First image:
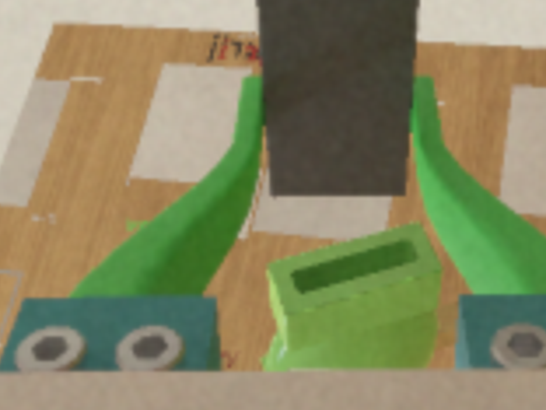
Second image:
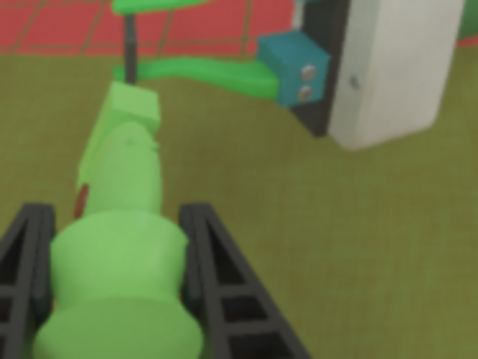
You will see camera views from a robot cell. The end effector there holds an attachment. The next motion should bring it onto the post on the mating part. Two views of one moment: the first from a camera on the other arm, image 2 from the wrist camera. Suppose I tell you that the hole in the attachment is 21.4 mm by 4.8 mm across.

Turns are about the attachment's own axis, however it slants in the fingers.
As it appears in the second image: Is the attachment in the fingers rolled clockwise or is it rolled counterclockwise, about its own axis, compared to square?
clockwise
